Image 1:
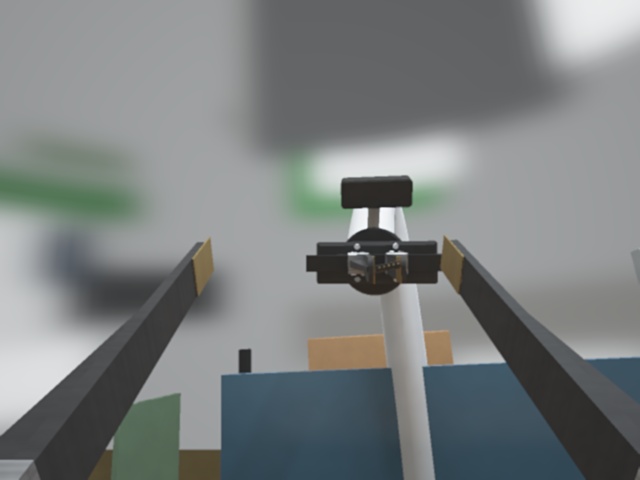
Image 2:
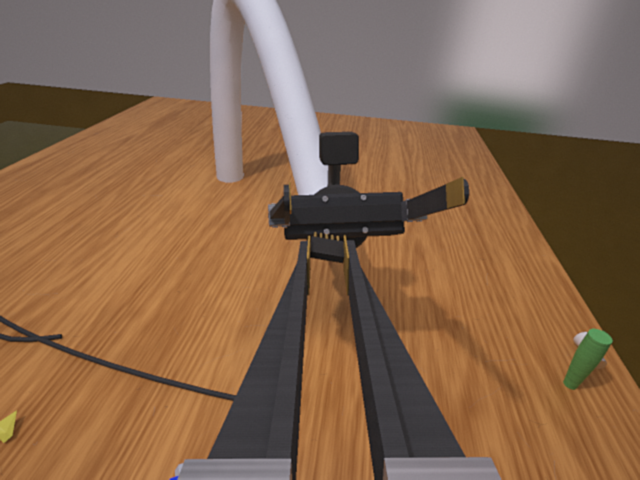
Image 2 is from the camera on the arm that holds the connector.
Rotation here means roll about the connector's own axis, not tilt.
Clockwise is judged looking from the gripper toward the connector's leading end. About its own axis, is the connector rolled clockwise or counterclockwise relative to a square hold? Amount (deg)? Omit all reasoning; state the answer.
11° clockwise
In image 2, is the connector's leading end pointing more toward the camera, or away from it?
Away
